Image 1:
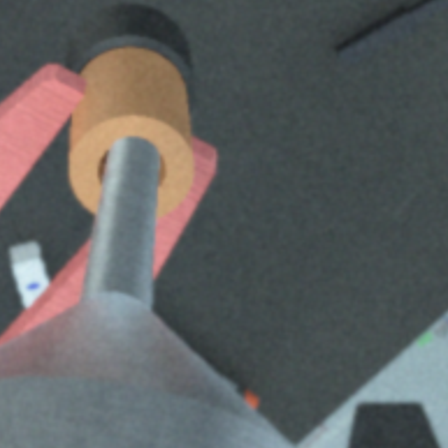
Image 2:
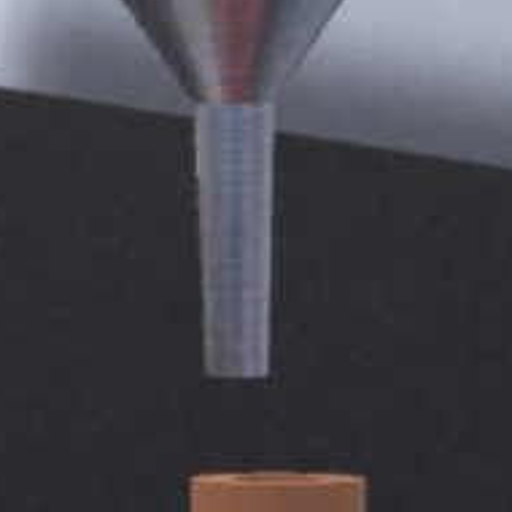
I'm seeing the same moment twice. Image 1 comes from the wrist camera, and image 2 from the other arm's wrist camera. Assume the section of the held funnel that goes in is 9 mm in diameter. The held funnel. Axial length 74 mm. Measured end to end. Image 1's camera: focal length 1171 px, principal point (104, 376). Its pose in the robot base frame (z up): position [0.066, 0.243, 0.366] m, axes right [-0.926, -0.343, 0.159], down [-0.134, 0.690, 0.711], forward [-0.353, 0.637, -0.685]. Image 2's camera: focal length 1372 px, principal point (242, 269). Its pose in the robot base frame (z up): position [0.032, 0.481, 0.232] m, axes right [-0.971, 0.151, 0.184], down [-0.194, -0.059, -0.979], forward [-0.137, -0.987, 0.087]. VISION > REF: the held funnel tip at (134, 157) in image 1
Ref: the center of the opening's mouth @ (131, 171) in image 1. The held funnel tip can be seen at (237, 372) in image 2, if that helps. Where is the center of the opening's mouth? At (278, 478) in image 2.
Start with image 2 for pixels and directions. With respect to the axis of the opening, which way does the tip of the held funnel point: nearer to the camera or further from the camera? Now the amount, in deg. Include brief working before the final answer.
If it were straight, the held funnel would be seen about 91° from end-on
It's seen about 81° from end-on
Its rear end leans 91 - 81 = 10° nearer to the camera, so its tip points further from the camera
Final answer: 10 degrees further

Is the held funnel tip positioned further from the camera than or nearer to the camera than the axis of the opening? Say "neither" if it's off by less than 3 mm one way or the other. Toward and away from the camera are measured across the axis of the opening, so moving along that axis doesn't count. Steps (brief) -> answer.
Image 2: tip at (237, 372), opening at (278, 478)
Image 1: tip at (134, 157), opening at (131, 171)
Let g be the gap along the axis, d the offset away from image 2's camera, and s the offset to the right in image 2
s ≈ -4.6 mm
In image 2 it looks 12.1 mm out along the axis: 1.0 g + 0.06 d = 12.1
In image 1 it looks -2.0 mm out along the axis: 0.52 g - 0.73 d + 0.45 s = -2.0
Solving: g = 11.6 mm, d = 8.2 mm
Final answer: Further

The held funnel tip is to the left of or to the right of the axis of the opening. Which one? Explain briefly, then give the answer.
Tip at (237, 372), opening at (278, 478)
Gap along the axis ≈ 11.6 mm
Pushed straight in, it lands at (237, 474)
Its miss has a component of 40.9 px to the left
Scale that way ≈ 8.93 px/mm
Offset = 40.9 / 8.93 = 4.6 mm
Final answer: Left
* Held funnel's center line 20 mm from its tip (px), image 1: (121, 256)
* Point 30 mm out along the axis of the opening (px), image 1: (135, 290)
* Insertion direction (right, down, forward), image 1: [0.00, -0.66, 0.76]
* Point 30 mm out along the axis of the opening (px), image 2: (277, 205)
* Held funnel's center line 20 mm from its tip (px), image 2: (235, 199)
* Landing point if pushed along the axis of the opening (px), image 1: (132, 116)

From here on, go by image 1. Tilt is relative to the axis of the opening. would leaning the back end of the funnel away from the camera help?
no
